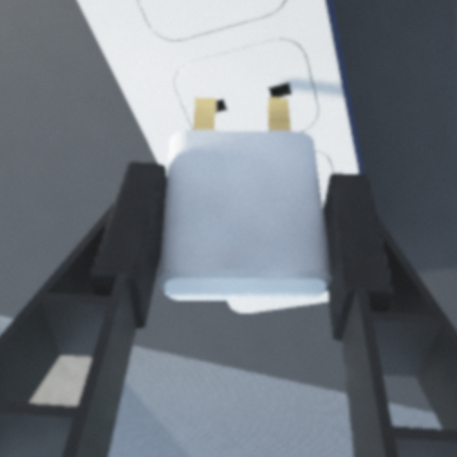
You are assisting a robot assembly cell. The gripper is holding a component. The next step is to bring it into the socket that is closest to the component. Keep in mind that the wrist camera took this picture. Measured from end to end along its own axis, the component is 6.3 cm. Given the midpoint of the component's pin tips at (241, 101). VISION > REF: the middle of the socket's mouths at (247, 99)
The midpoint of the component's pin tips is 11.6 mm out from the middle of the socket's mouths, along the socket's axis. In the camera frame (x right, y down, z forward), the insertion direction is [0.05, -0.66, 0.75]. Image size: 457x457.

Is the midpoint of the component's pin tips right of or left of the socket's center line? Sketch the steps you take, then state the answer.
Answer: Tip at (241, 101), socket at (247, 99)
Gap along the axis ≈ 11.6 mm
Pushed straight in, it lands at (242, 82)
Its miss has a component of 5.9 px left
Scale that way ≈ 3.08 px/mm
Offset = 5.9 / 3.08 = 1.9 mm
=> left
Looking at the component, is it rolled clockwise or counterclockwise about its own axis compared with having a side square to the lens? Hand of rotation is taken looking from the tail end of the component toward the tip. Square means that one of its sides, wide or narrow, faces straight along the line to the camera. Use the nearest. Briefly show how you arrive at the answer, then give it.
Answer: Across its tip, its midline runs from (194, 100) to (287, 101)
Square to the camera, that would run from (194, 102) to (287, 100)
So it's rolled about 3° clockwise
=> clockwise
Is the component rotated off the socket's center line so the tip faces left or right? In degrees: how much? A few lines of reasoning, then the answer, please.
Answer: Tip at (241, 101)
50 mm back along its center line: (244, 242)
If it were straight, that would be at (232, 211)
The difference has a component of 14.6 px right
At about 4.14 px/mm, that's 14.6 / 4.14 = 3.5 mm
Its tail end leans asin(3.5 / 50) = 4° that way, so its tip points left
=> 4 degrees left
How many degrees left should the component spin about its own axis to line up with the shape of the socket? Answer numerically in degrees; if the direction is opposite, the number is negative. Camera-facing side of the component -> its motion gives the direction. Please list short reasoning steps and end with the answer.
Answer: Across its tip, its midline runs from (194, 100) to (287, 101)
Matched to the socket, that would run from (197, 111) to (286, 90)
So it's rolled about 19° right
=> 19
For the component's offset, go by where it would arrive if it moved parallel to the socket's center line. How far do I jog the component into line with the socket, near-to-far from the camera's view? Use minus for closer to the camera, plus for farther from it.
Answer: +5.8 mm
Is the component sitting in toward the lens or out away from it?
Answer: in
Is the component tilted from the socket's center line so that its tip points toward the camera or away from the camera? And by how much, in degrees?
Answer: 13 degrees toward
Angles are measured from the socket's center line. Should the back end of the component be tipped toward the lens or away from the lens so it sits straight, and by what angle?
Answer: Toward the lens, 13°
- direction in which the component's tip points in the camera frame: [-0.01, -0.82, 0.57]
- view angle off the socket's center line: 30 degrees
